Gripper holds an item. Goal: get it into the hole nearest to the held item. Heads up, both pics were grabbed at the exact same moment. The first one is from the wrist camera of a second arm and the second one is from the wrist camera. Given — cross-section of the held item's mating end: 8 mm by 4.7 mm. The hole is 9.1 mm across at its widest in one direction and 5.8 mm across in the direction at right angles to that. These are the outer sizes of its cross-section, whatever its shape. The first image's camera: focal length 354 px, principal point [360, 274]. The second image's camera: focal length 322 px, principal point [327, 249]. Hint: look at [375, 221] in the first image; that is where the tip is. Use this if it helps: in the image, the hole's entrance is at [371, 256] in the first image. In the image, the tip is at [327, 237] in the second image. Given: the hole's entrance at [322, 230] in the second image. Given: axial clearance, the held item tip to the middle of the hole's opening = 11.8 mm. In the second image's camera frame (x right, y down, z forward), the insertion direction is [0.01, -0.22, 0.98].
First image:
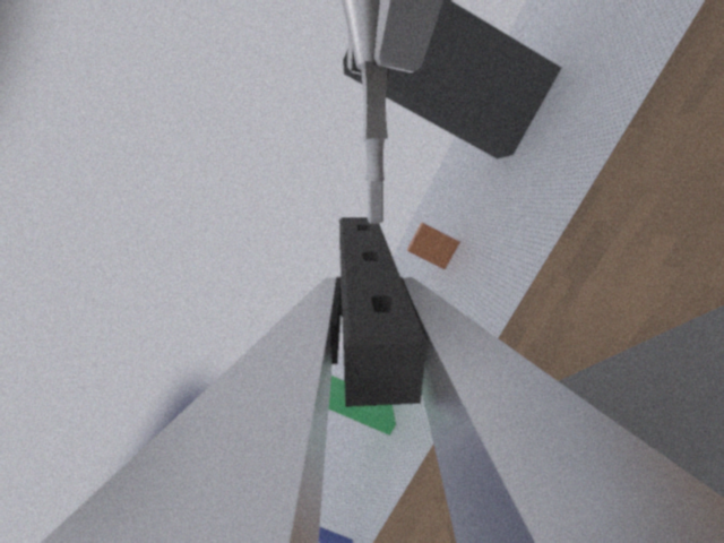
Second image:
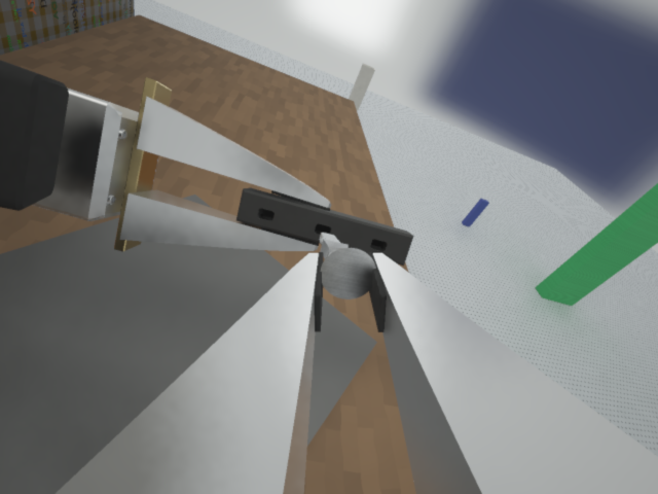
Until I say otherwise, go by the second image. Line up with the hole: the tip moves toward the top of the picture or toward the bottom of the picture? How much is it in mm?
2.3 mm up
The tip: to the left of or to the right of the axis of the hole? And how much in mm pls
2.6 mm right
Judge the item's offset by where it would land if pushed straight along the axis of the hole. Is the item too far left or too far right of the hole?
right
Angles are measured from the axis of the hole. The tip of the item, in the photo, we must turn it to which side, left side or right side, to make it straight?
right
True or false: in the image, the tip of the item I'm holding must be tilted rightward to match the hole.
True
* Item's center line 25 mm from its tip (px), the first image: [374, 144]
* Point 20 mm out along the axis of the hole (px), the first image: [372, 199]
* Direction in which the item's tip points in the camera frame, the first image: [0.02, 0.95, 0.30]
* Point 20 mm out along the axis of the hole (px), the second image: [321, 236]
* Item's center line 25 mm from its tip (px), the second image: [333, 248]
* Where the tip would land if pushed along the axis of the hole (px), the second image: [327, 234]
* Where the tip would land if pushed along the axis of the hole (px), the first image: [374, 253]
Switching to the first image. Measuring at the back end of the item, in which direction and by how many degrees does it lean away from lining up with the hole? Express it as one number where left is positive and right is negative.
+2°
